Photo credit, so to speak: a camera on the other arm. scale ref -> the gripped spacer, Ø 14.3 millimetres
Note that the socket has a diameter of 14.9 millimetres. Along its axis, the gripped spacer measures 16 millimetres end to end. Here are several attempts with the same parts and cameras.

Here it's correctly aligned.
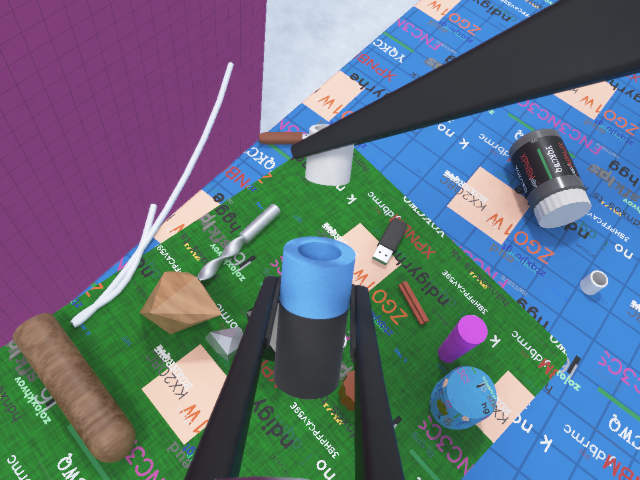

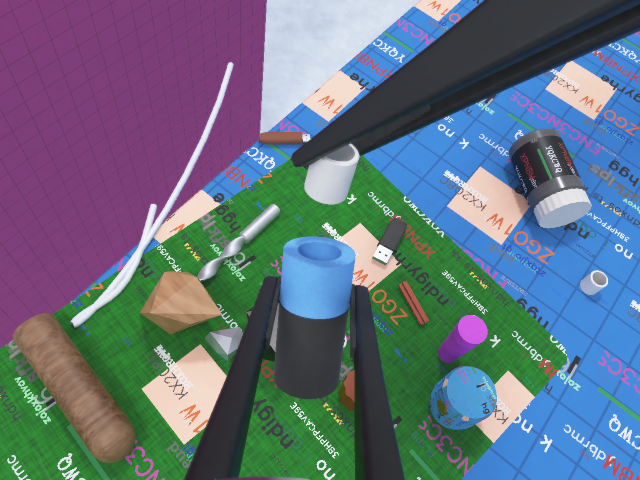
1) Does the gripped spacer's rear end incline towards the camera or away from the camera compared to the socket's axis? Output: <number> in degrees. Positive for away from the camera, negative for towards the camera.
-19.5
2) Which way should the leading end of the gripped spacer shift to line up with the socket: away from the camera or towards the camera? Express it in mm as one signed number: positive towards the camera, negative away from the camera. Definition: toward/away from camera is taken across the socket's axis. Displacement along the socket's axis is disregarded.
+1.7
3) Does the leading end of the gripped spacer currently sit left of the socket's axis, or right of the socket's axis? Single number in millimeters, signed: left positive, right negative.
+0.2
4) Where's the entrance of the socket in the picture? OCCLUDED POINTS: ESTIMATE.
[319, 251]
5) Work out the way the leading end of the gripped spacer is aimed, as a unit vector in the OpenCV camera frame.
[-0.21, 0.71, 0.67]

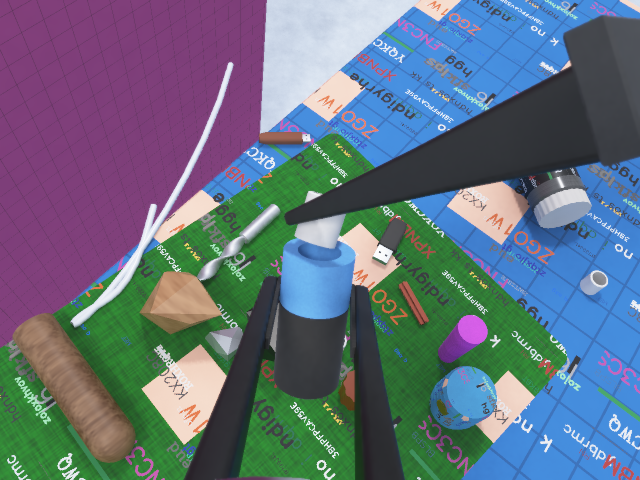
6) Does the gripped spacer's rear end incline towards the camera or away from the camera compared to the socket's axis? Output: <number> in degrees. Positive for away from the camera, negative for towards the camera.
+16.5
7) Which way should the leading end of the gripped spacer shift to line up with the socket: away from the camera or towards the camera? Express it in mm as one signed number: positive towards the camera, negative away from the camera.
+1.6
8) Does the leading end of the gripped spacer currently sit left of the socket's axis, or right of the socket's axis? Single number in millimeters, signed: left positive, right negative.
+2.0
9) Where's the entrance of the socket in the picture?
[319, 251]
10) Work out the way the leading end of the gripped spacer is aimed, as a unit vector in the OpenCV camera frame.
[-0.30, 0.95, 0.12]

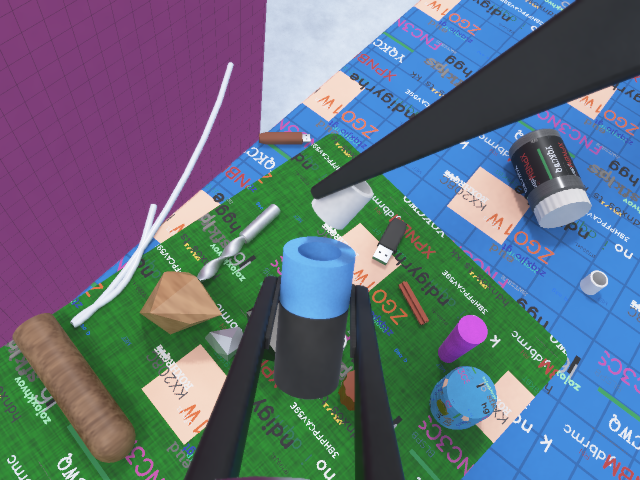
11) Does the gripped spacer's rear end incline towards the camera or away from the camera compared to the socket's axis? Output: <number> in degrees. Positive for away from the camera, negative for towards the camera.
-6.1
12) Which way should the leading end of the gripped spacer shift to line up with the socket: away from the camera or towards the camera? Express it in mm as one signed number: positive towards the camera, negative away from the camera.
+9.1
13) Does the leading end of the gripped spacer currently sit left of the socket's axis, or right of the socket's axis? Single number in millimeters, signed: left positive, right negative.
-1.5
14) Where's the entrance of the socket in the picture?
[319, 251]
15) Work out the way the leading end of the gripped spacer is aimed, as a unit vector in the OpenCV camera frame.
[-0.62, 0.67, 0.42]

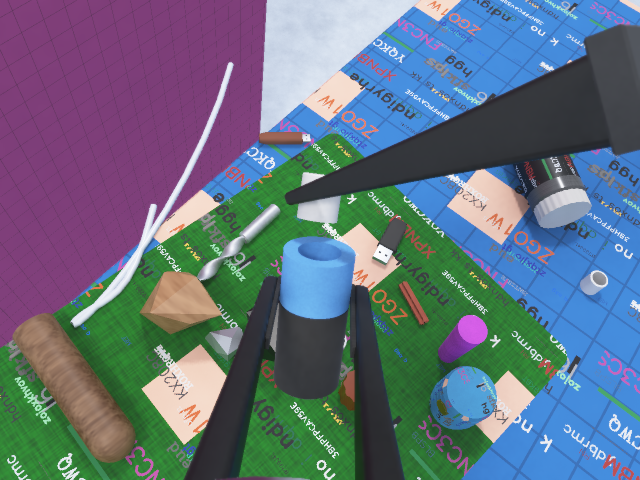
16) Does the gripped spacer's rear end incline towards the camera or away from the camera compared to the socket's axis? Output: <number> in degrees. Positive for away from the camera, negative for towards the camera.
+15.8
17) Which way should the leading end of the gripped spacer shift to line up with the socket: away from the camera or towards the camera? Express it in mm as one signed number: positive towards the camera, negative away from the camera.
+13.0
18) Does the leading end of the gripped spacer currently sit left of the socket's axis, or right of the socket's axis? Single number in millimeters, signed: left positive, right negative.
+2.1
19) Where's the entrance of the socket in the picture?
[319, 251]
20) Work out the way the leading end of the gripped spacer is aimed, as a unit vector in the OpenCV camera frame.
[-0.14, 0.98, 0.13]

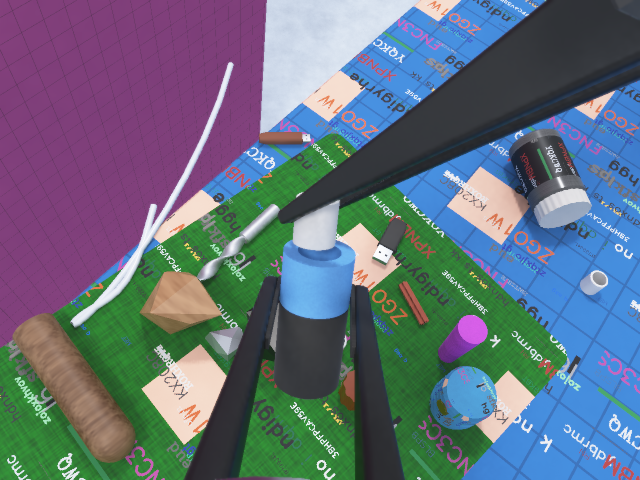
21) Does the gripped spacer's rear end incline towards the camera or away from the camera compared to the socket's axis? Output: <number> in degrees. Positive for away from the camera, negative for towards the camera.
+2.9
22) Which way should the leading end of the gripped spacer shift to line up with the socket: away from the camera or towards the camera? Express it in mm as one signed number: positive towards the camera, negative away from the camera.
+0.8
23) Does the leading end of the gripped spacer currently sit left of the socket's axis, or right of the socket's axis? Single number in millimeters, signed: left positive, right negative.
+2.3
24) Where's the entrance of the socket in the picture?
[319, 251]
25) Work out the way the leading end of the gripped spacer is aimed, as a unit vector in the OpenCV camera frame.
[-0.09, 0.93, 0.35]

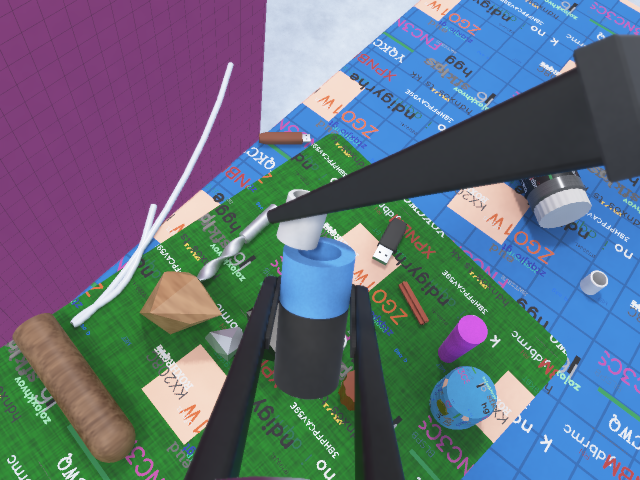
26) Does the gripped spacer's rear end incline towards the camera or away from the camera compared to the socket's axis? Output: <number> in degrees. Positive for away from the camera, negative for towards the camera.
0.0
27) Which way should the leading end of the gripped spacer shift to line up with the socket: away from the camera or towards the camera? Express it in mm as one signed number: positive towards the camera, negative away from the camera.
+3.3
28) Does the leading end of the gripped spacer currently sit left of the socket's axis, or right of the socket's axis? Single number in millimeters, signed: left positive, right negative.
+8.1
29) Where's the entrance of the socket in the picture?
[319, 251]
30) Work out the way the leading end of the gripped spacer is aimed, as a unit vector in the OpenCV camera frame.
[-0.28, 0.88, 0.39]

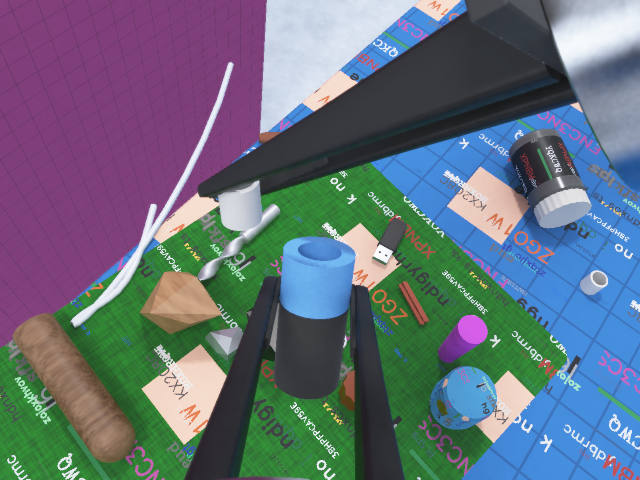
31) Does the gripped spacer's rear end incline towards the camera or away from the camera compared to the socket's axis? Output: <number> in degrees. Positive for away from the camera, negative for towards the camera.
-15.8
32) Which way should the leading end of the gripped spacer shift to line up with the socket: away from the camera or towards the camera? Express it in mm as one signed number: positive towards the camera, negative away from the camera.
+13.6
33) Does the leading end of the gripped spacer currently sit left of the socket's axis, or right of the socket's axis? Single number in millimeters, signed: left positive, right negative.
+27.5
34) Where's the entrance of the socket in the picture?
[319, 251]
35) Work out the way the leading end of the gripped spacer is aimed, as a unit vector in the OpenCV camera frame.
[0.01, 0.77, 0.64]
